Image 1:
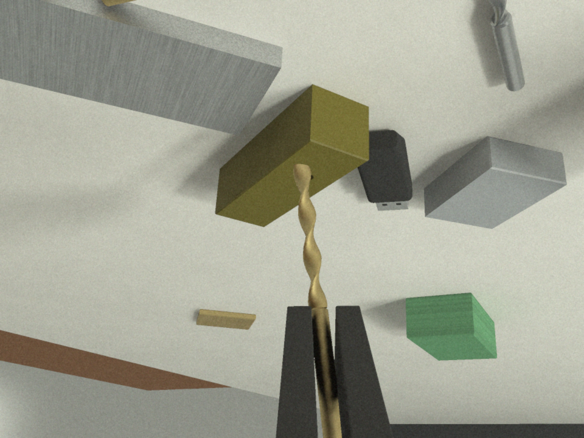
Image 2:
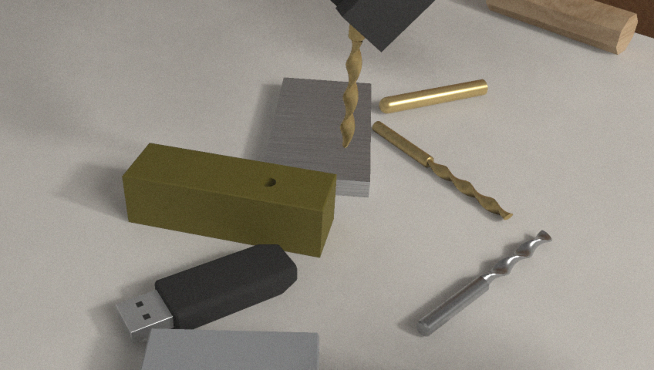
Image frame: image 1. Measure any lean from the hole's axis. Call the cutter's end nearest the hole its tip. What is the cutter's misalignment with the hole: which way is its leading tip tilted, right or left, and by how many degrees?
Left, 9 degrees
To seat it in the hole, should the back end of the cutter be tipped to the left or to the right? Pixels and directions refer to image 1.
left
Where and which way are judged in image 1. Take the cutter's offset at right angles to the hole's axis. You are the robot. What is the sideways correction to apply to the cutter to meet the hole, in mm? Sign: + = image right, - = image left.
+1.4 mm
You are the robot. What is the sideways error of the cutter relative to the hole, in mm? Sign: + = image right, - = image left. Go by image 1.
-1.4 mm
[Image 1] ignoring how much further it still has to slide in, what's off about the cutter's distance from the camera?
it's too close
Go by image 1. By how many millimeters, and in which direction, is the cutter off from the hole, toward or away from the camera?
25.6 mm toward the camera
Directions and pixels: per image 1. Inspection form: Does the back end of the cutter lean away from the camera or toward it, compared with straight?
The back end leans 2° away from the camera.
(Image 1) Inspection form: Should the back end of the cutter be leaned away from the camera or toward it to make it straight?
The back end should be leaned 2° toward the camera.
